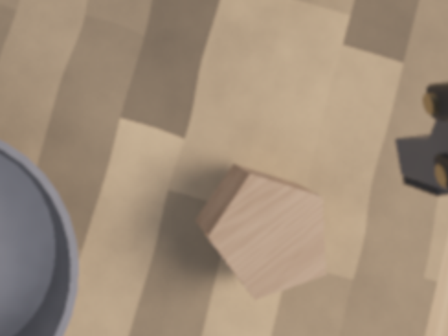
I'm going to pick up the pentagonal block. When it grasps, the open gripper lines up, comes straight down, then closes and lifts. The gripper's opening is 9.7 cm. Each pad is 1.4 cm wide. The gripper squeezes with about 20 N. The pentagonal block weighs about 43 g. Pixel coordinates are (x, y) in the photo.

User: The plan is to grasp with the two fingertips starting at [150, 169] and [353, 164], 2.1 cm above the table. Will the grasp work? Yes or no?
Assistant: No
